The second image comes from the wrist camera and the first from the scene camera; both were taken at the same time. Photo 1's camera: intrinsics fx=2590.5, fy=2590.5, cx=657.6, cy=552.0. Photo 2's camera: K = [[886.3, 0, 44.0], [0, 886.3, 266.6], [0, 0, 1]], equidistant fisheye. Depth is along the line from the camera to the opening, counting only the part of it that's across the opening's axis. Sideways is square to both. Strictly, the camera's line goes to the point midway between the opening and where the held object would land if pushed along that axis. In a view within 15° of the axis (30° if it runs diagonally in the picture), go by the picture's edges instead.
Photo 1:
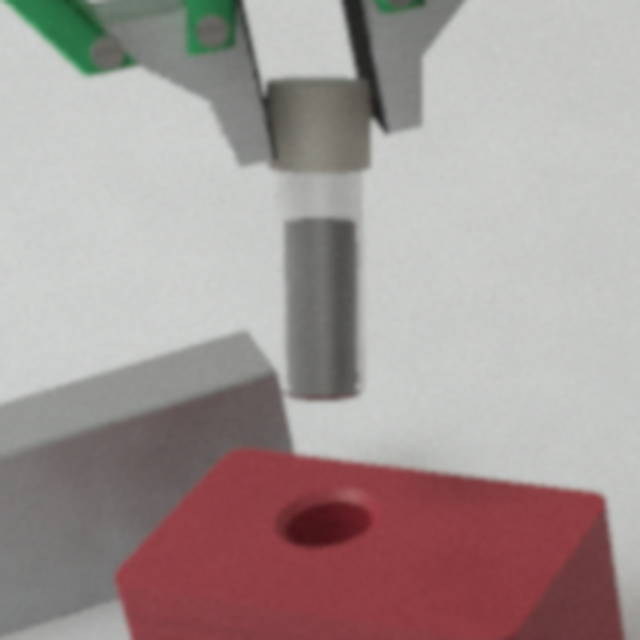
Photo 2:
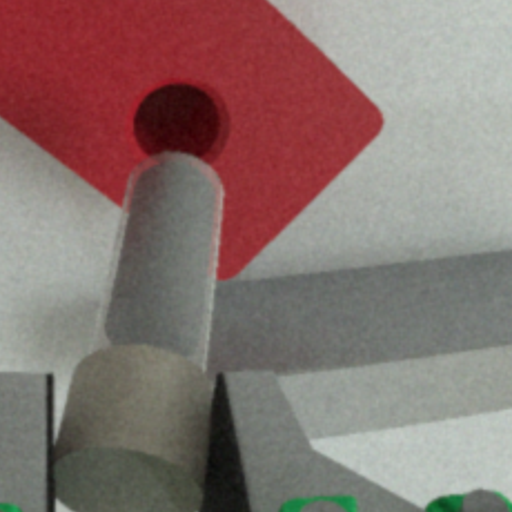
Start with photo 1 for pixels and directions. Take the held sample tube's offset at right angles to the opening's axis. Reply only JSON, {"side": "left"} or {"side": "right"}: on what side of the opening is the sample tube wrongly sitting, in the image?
{"side": "right"}

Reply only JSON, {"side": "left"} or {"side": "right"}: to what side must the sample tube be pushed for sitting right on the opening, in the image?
{"side": "left"}

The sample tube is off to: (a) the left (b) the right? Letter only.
b

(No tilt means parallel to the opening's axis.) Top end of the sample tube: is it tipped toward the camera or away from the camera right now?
away

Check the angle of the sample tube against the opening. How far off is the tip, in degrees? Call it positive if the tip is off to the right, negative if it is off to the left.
-10°

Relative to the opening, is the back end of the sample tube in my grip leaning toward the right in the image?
Yes
